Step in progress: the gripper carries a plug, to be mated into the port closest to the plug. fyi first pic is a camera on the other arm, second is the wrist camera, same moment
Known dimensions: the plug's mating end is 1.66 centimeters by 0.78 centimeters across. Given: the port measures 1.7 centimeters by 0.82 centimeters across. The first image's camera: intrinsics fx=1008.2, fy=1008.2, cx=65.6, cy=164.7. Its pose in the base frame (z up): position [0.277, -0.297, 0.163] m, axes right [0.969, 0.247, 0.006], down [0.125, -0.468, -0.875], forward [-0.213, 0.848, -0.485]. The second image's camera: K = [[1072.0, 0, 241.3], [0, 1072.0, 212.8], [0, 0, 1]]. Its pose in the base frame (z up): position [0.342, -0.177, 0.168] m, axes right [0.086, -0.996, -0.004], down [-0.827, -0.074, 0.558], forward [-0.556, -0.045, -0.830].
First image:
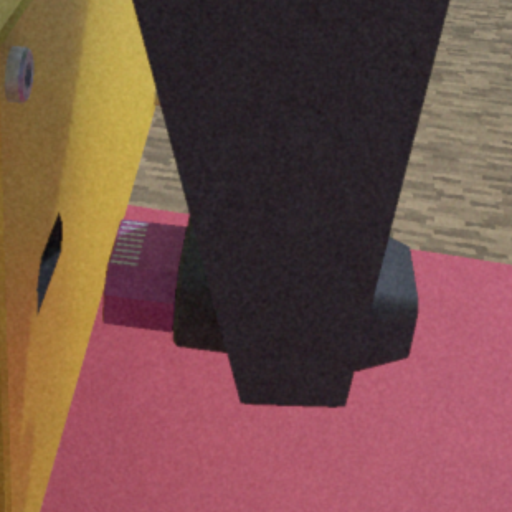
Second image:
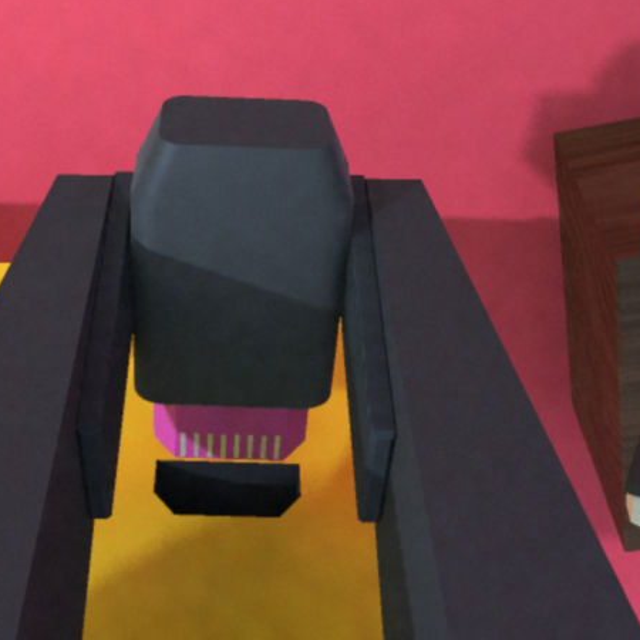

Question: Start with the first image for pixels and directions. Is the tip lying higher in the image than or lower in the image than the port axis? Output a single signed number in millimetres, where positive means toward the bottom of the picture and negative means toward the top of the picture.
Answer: 0
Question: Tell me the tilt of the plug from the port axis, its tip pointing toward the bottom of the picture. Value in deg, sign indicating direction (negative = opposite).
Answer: 0
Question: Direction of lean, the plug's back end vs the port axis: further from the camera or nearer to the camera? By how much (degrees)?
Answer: 0°
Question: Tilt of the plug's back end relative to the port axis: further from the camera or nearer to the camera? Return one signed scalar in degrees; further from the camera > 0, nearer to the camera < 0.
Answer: 0
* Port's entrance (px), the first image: (50, 258)
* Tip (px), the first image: (113, 264)
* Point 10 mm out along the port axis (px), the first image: (120, 266)
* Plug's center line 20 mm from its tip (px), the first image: (259, 282)
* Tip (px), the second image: (229, 434)
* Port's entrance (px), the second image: (227, 488)
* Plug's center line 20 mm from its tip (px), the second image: (236, 291)
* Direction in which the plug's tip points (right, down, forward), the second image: [-0.04, 0.83, 0.56]
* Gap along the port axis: 9 mm
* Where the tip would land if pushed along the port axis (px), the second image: (227, 489)
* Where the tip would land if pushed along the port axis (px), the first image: (50, 256)
